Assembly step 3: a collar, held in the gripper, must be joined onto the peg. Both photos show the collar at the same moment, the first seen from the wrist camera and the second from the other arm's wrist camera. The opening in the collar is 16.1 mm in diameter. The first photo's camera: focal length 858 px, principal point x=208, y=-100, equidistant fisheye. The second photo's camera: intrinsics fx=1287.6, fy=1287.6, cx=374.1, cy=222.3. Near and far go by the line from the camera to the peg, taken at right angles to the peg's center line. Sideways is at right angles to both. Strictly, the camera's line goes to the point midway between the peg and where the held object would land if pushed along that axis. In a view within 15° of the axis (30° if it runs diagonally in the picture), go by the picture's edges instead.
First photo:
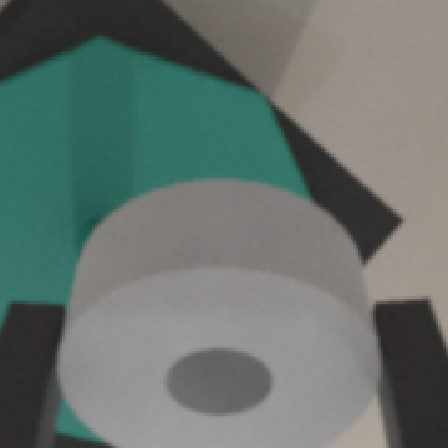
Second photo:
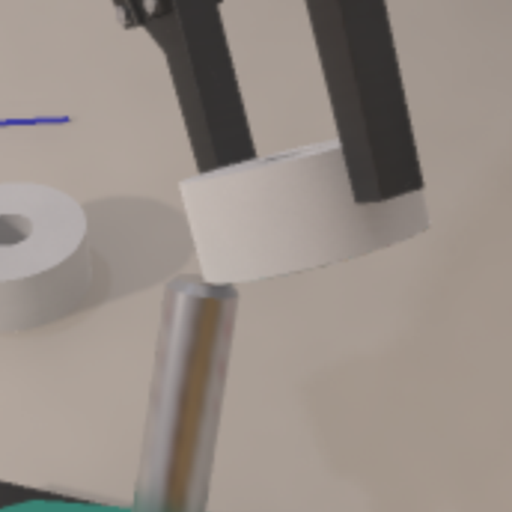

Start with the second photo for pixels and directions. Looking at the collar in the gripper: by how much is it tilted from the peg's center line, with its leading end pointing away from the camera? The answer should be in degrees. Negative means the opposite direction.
-2.3
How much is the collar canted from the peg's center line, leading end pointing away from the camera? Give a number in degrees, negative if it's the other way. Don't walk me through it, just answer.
-2.3
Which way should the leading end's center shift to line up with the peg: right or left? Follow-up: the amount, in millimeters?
22.5 mm left
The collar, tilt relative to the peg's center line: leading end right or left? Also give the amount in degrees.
23.2° right
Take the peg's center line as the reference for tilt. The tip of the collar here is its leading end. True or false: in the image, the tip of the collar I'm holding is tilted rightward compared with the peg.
True
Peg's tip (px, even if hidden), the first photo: x=146, y=369
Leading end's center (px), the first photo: x=219, y=291
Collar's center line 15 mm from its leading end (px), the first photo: x=219, y=354
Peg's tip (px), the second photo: x=204, y=280
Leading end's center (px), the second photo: x=318, y=252
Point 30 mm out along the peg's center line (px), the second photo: x=225, y=138
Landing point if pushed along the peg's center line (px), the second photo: x=311, y=296
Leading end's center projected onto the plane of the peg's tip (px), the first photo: x=207, y=271
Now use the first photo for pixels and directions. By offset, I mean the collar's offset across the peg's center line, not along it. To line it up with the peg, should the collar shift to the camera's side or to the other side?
the other side
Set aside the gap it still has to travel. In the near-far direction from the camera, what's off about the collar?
It's too near the camera.
